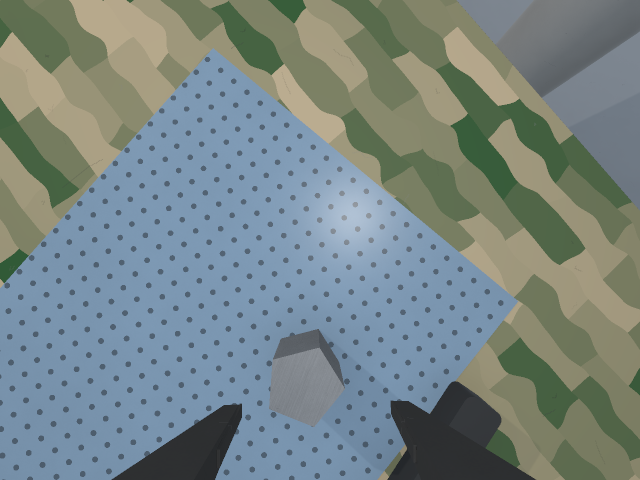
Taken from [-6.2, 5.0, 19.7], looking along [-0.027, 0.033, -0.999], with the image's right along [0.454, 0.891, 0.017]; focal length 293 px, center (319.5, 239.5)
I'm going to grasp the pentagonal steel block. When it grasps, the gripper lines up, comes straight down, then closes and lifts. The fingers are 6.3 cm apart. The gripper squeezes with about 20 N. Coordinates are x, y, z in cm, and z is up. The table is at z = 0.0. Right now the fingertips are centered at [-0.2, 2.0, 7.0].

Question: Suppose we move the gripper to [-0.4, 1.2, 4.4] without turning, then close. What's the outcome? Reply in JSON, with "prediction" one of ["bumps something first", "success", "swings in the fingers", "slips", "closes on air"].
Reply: {"prediction": "closes on air"}

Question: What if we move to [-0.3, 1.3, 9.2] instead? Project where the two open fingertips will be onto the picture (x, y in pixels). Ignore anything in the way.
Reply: [204, 451] and [385, 447]

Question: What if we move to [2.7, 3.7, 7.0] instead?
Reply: [308, 452] and [456, 448]

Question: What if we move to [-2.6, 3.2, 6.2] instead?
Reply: [246, 339] and [384, 337]

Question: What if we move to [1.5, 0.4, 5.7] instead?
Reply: [232, 444] and [368, 441]
